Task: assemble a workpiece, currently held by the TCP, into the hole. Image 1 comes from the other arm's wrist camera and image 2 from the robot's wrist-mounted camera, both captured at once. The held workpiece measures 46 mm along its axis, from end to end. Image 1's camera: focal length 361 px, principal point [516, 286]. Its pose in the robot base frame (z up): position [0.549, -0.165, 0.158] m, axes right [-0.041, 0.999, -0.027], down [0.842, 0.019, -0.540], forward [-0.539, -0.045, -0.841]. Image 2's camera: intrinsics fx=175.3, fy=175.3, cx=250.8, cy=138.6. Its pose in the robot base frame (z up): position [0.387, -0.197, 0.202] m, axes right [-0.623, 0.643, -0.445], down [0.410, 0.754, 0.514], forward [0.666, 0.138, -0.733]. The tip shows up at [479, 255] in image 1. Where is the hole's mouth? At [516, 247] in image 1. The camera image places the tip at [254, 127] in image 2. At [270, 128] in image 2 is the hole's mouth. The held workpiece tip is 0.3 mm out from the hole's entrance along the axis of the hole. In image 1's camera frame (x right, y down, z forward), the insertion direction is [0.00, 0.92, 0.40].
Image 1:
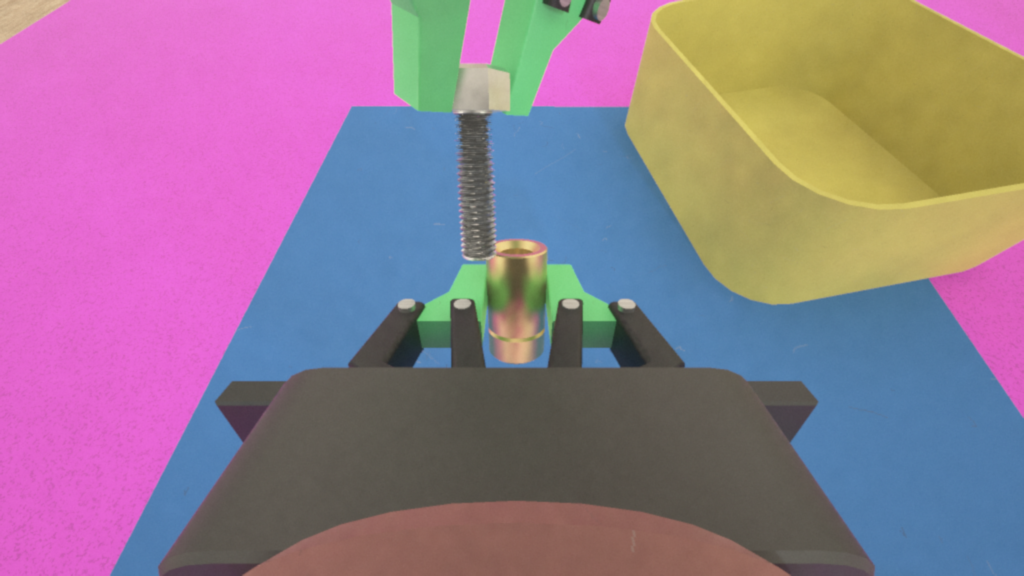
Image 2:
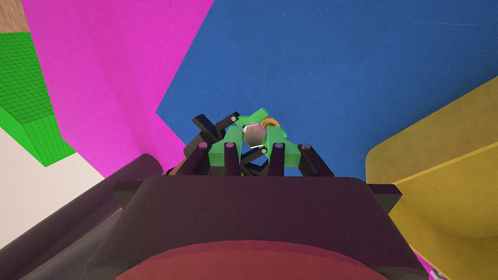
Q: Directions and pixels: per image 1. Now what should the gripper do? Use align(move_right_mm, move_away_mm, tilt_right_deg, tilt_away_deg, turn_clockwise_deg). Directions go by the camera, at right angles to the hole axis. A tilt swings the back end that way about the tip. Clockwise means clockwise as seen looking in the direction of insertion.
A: align(11.0, 8.9, 0, 0, 0)
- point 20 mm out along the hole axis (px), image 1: [516, 179]
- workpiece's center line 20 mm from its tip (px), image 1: [476, 183]
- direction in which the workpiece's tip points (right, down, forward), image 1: [0.00, 0.92, 0.40]
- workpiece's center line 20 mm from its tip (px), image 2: [254, 130]
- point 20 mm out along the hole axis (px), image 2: [272, 132]
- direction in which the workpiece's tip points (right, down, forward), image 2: [0.02, -0.20, 0.98]
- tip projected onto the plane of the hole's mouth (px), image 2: [254, 127]
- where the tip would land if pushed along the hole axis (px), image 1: [479, 257]
